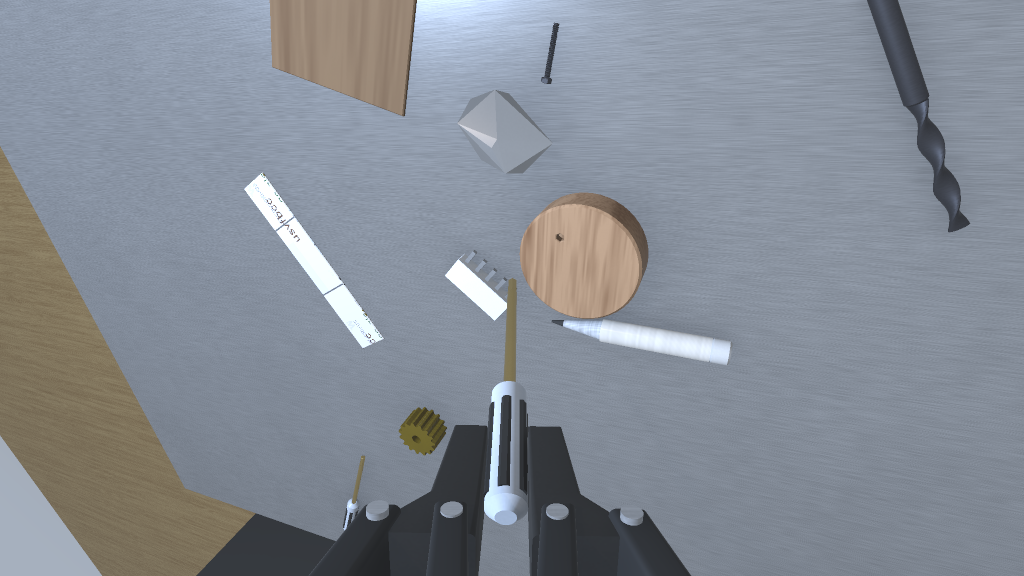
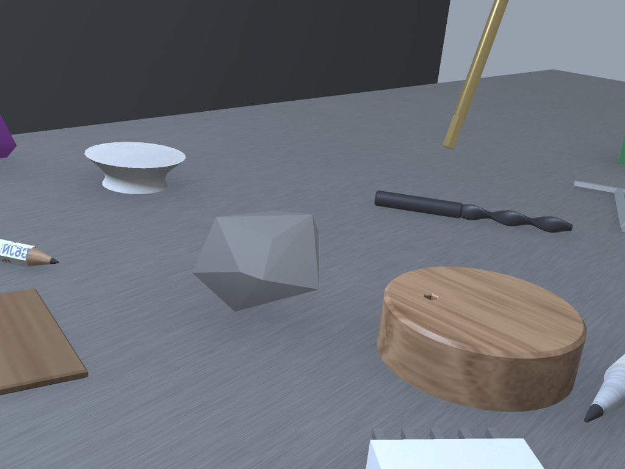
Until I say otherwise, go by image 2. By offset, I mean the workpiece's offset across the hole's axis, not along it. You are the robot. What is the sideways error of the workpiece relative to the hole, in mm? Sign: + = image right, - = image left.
-2.6 mm

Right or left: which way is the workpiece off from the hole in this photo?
It's off to the left.

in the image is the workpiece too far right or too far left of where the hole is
too far left

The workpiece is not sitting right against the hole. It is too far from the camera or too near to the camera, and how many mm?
Too near to the camera, by 4.8 mm.

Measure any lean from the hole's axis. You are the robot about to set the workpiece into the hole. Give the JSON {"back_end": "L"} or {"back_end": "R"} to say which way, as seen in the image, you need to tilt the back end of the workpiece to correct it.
{"back_end": "L"}

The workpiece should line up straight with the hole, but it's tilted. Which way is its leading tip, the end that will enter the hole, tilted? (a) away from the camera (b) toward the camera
b

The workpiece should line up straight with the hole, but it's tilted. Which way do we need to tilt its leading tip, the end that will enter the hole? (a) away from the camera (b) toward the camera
a

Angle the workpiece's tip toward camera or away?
away
